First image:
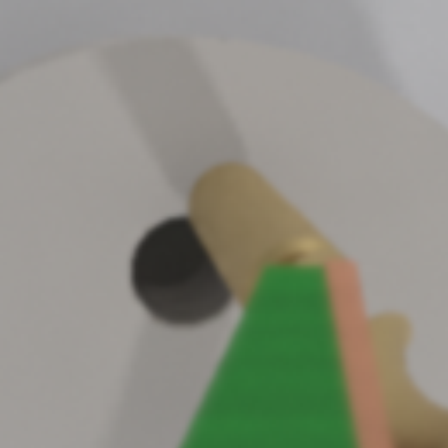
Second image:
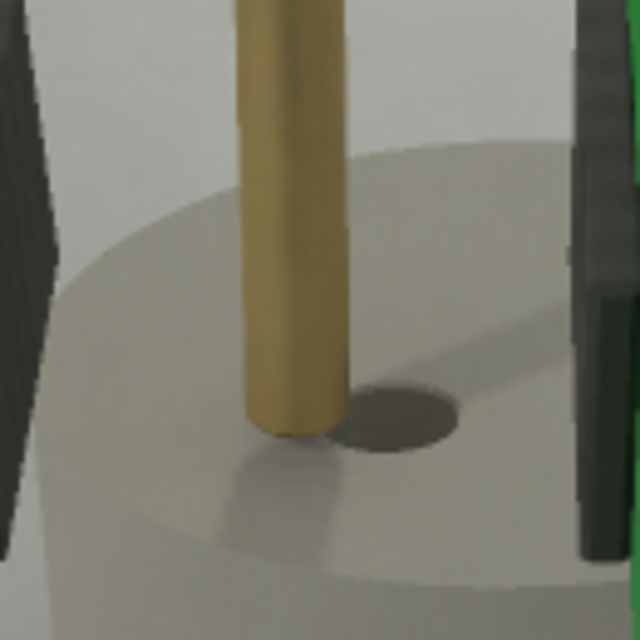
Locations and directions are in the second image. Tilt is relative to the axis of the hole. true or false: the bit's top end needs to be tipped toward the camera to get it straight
true
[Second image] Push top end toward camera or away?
toward
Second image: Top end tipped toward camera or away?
away
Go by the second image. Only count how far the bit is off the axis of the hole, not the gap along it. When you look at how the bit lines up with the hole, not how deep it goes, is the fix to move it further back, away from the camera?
Yes
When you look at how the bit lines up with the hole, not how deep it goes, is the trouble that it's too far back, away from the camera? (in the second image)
No
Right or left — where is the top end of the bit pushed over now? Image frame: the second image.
It is pushed over to the right.
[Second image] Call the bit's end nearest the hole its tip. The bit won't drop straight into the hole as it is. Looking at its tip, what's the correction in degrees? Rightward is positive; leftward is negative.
+2°
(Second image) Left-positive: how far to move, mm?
-7 mm
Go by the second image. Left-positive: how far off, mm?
7 mm
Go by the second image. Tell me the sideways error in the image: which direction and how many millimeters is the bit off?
Left, 7 mm
